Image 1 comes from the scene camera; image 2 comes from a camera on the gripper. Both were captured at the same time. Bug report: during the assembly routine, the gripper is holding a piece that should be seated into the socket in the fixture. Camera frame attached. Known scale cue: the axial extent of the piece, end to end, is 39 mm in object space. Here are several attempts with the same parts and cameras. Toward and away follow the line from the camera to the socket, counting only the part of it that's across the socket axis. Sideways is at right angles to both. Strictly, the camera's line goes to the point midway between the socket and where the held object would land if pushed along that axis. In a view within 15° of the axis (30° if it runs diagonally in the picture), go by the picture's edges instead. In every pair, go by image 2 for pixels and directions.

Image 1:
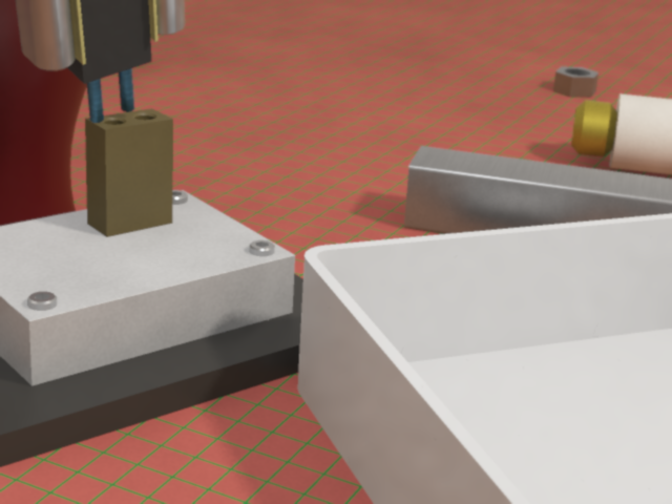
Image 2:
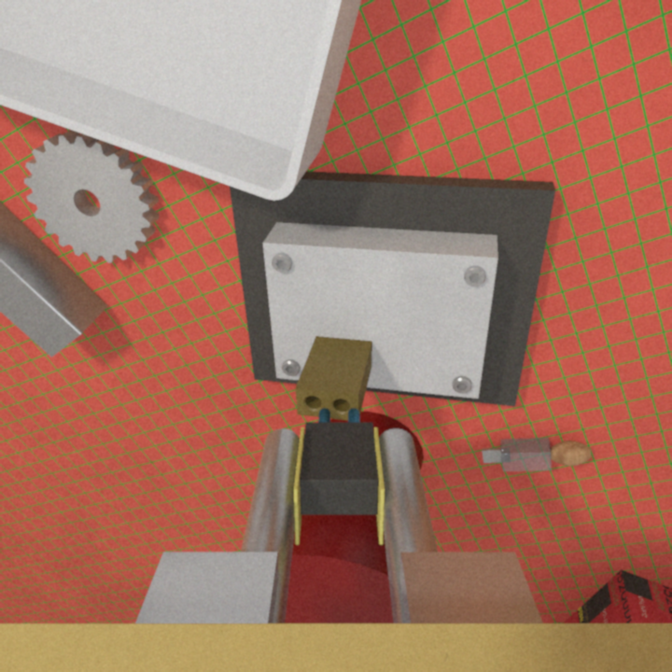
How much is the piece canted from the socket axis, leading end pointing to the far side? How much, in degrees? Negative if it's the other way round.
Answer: 16

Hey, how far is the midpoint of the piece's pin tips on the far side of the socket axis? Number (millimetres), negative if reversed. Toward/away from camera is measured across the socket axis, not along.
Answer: 0
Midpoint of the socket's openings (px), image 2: (327, 405)
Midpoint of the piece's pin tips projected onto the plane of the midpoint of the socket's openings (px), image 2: (340, 409)
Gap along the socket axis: 1 mm

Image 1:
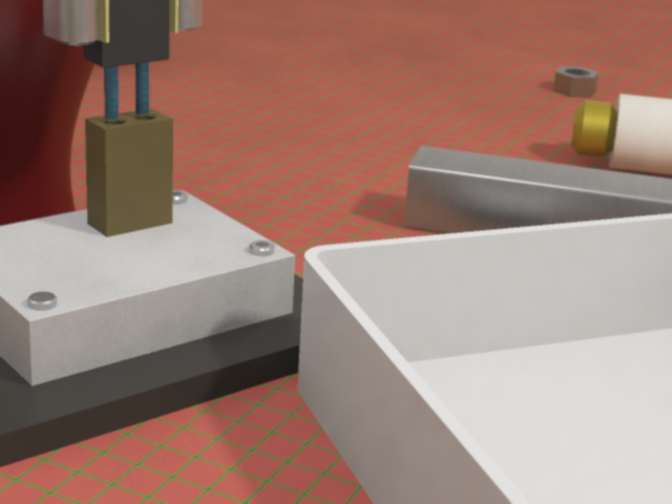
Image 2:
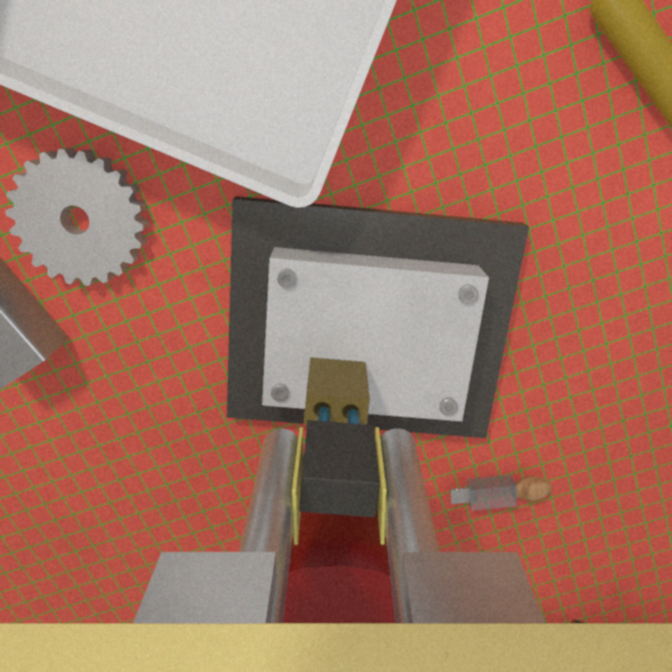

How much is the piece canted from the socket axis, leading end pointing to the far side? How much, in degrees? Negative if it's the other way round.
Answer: 0

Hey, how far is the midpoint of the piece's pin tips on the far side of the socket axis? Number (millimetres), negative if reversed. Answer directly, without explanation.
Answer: 0
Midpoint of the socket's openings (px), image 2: (336, 411)
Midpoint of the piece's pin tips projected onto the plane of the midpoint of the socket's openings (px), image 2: (338, 411)
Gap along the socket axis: 1 mm

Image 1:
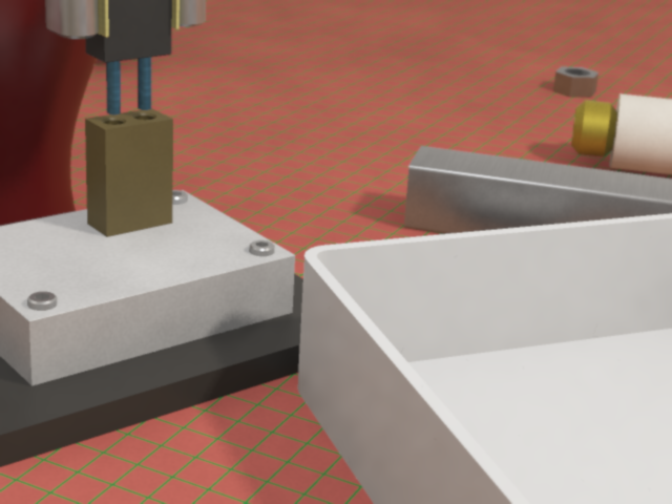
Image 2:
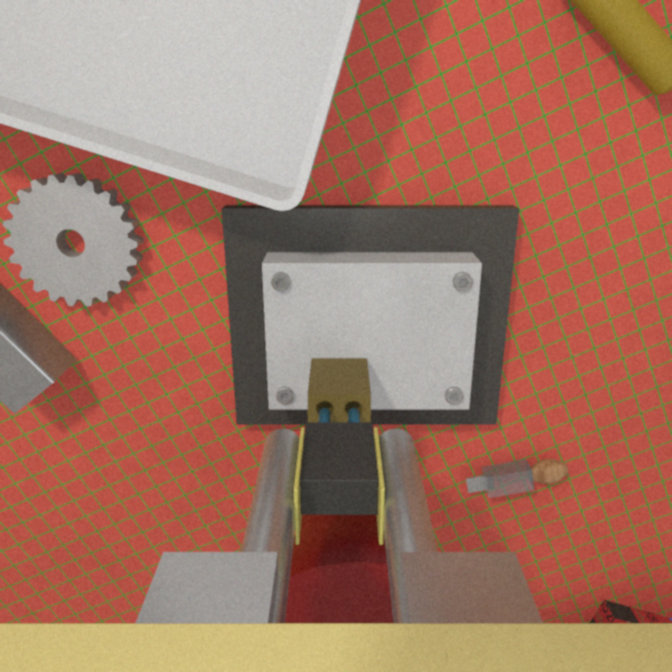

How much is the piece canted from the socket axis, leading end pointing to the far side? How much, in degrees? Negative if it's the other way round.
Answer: 0

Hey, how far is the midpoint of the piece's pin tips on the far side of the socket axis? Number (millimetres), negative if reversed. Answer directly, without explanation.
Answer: 0
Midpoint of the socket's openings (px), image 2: (339, 409)
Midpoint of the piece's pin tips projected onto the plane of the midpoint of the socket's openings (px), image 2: (339, 409)
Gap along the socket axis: 2 mm

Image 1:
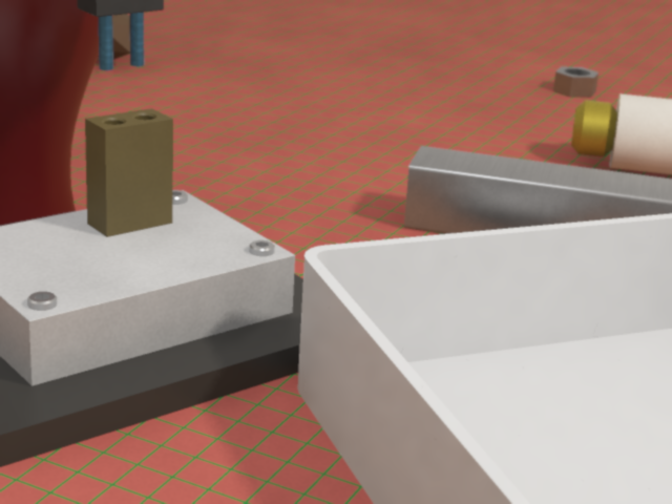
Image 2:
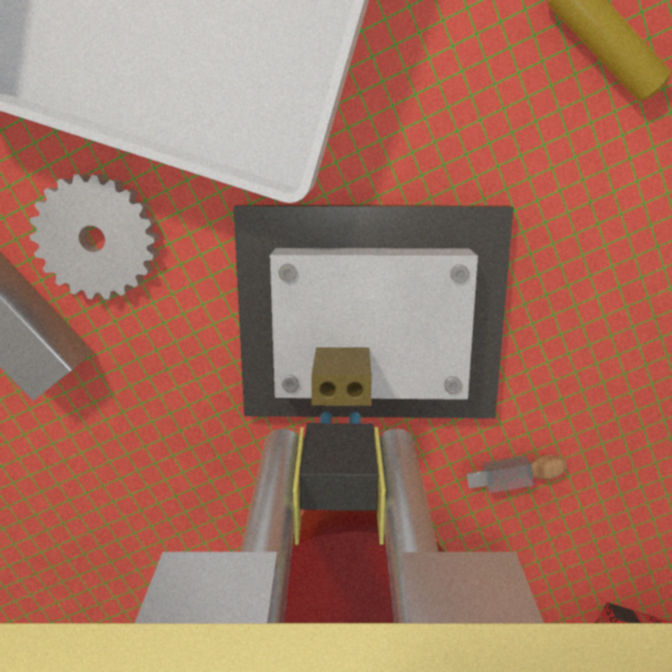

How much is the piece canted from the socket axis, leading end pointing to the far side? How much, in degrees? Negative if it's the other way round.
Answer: 0

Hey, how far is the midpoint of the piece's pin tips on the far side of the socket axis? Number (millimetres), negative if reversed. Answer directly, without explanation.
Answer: 3
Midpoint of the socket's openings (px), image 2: (341, 390)
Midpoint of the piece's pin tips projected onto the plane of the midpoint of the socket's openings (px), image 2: (341, 401)
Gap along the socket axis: 11 mm

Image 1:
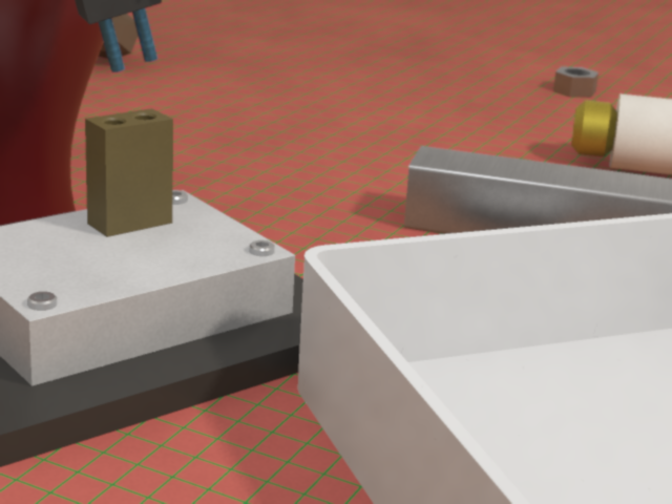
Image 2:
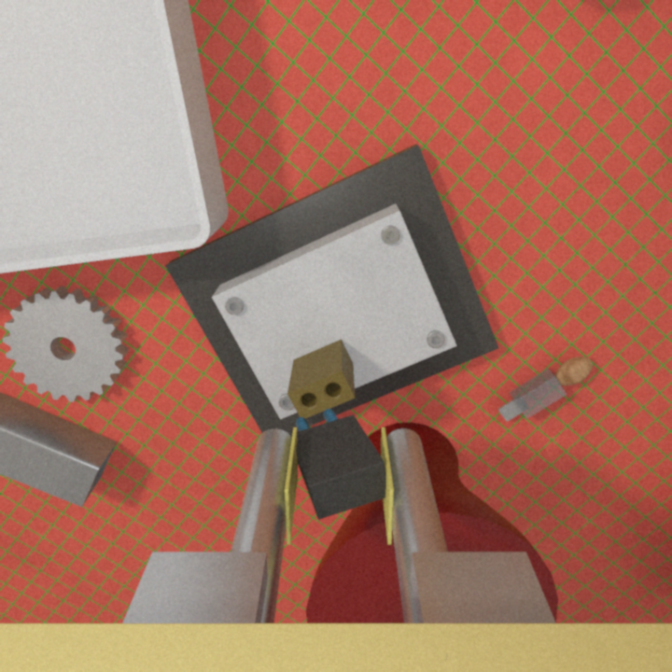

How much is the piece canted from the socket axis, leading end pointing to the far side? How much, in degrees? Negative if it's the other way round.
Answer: 5

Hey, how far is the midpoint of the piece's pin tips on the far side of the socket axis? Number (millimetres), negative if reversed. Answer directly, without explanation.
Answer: 1
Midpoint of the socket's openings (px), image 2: (321, 395)
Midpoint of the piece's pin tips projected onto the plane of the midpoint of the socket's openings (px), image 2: (316, 397)
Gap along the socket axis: 13 mm

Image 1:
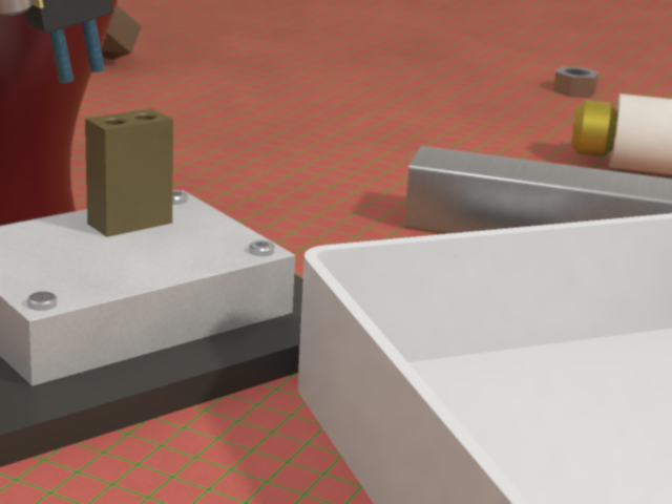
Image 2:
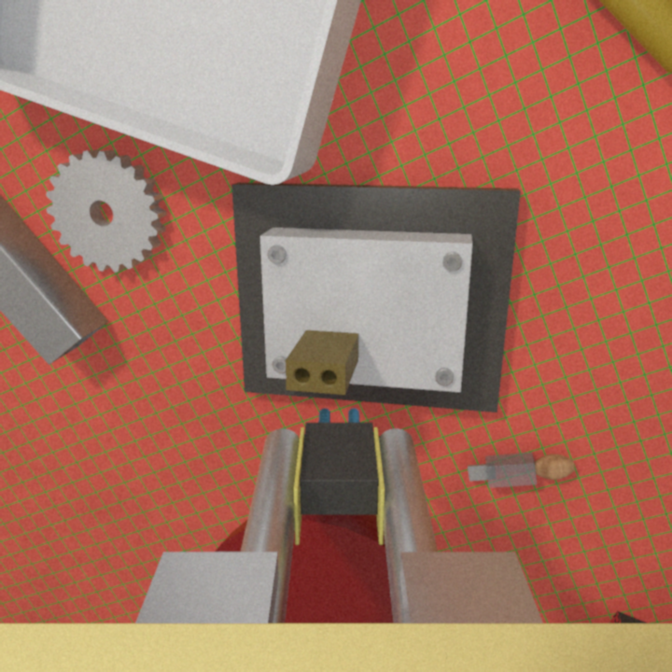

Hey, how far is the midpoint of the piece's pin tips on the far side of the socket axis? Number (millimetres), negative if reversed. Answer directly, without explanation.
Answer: 2
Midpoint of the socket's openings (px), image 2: (315, 377)
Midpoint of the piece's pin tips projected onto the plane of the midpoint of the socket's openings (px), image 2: (345, 397)
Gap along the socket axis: 10 mm
